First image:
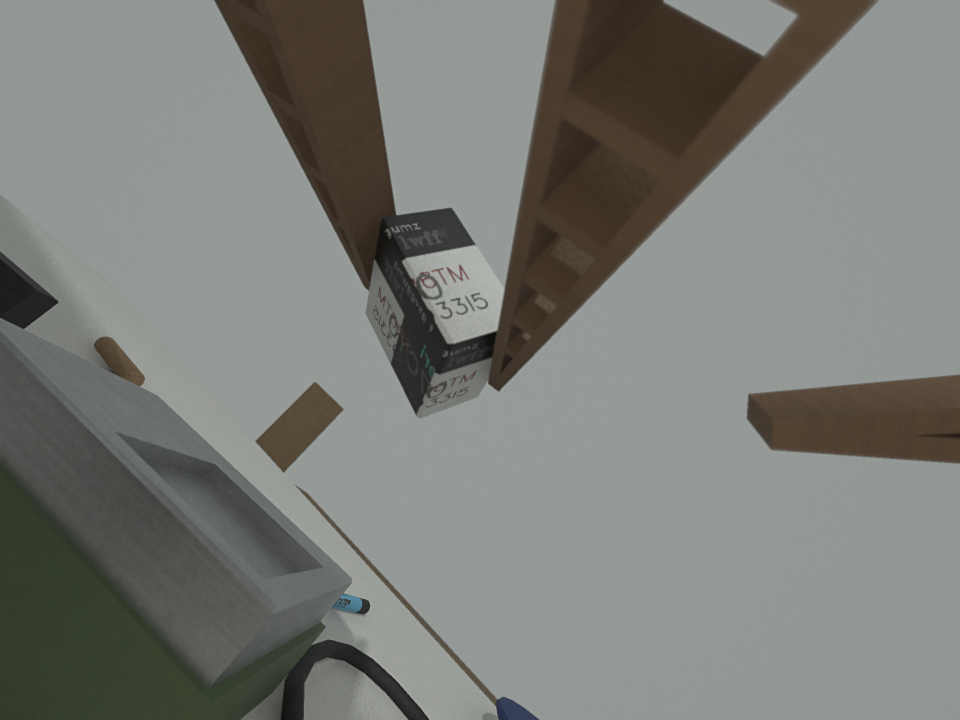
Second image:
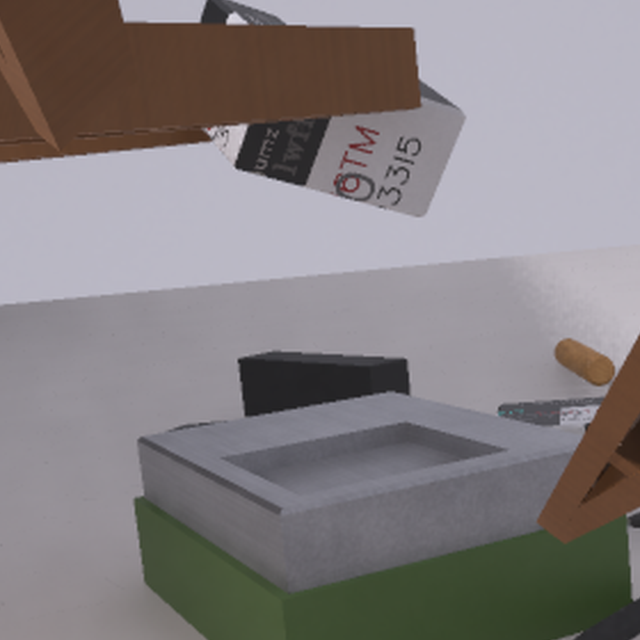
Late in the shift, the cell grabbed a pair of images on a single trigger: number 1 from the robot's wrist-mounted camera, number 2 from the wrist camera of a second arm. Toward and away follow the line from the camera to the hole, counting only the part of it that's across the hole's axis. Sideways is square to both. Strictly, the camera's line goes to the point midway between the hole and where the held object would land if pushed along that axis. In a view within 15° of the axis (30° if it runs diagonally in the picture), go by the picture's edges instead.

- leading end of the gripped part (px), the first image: (399,325)
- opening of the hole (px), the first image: (234,509)
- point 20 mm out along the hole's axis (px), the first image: (298,442)
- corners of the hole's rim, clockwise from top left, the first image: (114,431), (215,464), (324,567), (264,579)
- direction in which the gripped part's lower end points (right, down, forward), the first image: [-0.83, 0.27, -0.48]
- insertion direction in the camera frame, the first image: [-0.63, 0.72, -0.31]
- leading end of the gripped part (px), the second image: (296,158)
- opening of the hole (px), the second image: (359,454)
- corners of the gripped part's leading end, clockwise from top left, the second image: (180,101), (345,149), (417,217), (235,169)
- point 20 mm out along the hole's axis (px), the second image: (348,352)
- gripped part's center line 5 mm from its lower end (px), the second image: (305,133)
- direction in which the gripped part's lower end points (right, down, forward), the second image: [-0.37, 0.86, 0.35]
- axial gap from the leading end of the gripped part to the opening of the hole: 0.0572 m
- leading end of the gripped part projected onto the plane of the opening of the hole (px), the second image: (329,460)
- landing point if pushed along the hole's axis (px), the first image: (222,507)

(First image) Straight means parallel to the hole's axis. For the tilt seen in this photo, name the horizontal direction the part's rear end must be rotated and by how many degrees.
Left, 29°

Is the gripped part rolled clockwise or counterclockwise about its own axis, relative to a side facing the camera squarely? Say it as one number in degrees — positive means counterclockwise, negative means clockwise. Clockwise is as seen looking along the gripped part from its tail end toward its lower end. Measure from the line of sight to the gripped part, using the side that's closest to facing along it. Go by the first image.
-31

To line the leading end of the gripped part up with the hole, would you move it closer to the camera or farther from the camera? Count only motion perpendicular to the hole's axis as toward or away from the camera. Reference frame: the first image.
farther

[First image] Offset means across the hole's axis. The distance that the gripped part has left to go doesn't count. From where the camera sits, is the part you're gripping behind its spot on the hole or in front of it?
In front

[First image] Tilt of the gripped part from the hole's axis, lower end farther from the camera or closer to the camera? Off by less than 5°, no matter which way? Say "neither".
closer
